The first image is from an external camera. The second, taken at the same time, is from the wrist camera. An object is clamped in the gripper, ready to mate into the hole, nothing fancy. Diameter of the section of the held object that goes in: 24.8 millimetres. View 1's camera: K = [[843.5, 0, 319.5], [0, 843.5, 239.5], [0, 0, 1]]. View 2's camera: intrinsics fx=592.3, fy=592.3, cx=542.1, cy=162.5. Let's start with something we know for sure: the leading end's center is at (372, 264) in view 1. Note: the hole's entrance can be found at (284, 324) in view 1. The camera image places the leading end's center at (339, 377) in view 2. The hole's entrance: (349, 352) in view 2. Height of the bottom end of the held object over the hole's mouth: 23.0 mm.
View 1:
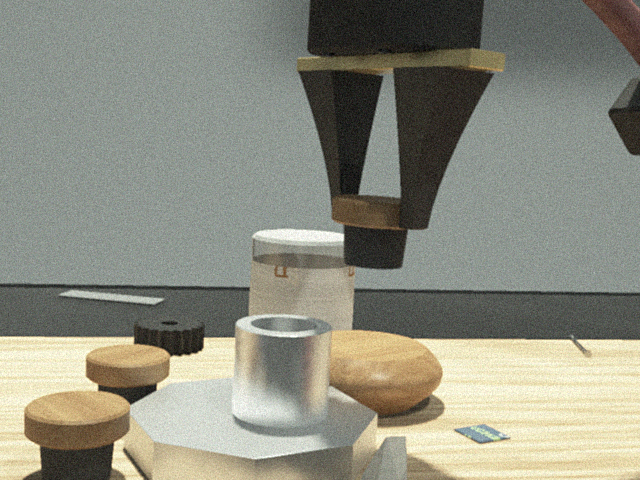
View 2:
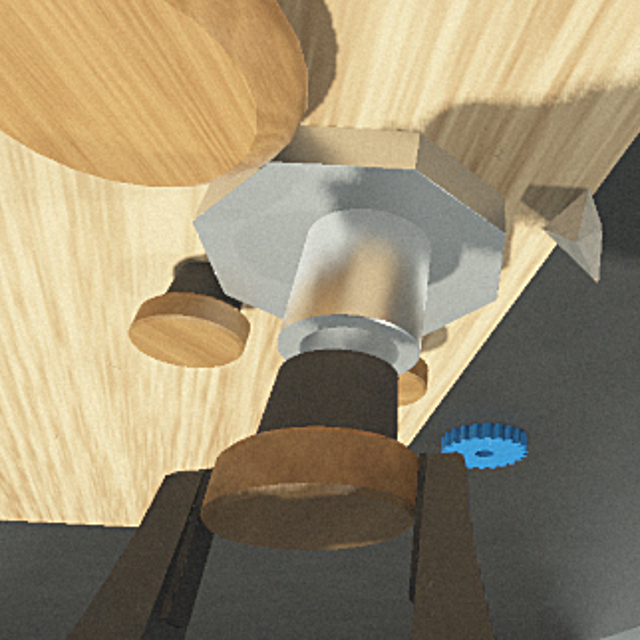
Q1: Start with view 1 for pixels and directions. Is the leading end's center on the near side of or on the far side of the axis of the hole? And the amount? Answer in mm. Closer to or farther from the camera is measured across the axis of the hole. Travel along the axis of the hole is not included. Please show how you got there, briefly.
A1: View 1: leading end at (372, 264), hole at (284, 324)
View 2: leading end at (339, 377), hole at (349, 352)
Let g be the gap along the axis, d the offset away from view 1's camera, and s the offset to the right in view 1
s ≈ 32.8 mm
In view 1 it looks 24.7 mm out along the axis: 0.98 g + 0.22 d - 0.01 s = 24.7
In view 2 it looks -1.0 mm across the axis (right is positive): -0.95 d + 0.31 s = -1.0
Solving: g = 22.9 mm, d = 11.8 mm
=> Far side, 11.8 mm
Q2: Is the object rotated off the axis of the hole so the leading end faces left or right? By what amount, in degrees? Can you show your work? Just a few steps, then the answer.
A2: Leading end at (372, 264)
20 mm back along its center line: (376, 213)
If it were straight, that would be at (376, 213)
The difference has a component of 0.7 px right
At about 2.6 px/mm, that's 0.7 / 2.6 = 0.3 mm
Its rear end leans asin(0.3 / 20) = 1° that way, so its leading end points left
=> Left, 1°
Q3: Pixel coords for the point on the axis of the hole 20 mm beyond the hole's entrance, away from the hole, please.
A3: (286, 272)
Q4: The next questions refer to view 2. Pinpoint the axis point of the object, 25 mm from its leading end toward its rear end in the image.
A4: (313, 521)
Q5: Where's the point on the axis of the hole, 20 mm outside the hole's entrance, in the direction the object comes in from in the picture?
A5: (334, 429)
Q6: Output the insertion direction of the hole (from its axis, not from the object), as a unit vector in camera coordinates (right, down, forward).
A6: [-0.05, -0.71, 0.70]
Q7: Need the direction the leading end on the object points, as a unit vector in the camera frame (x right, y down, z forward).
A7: [-0.07, -0.70, 0.71]
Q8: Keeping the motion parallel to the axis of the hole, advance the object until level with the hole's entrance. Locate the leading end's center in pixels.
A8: (359, 278)
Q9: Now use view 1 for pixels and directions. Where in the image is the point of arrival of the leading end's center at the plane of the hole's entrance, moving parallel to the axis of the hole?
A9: (369, 322)
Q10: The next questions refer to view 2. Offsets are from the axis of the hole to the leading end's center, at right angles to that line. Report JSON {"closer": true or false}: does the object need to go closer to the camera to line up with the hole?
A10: {"closer": false}
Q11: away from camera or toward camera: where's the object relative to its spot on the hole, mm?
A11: toward camera, 34.8 mm
